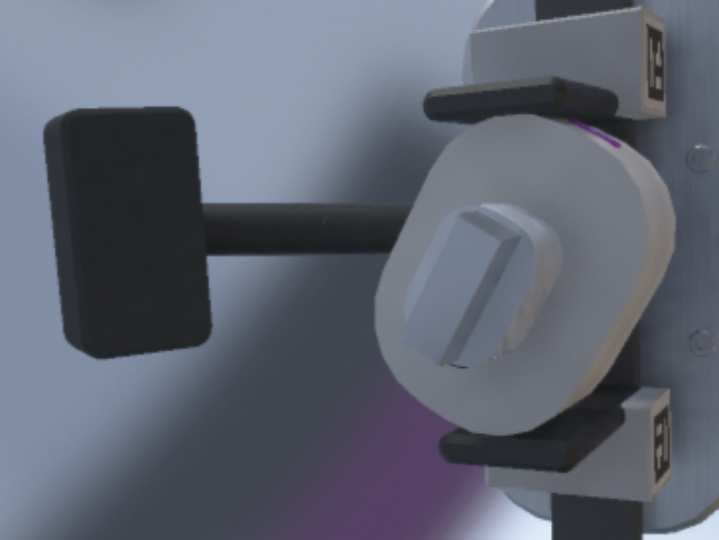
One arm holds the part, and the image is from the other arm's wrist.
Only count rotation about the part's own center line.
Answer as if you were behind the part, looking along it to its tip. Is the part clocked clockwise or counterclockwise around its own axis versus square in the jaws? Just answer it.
counterclockwise
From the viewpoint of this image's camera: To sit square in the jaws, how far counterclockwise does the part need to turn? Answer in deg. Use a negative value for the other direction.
+31
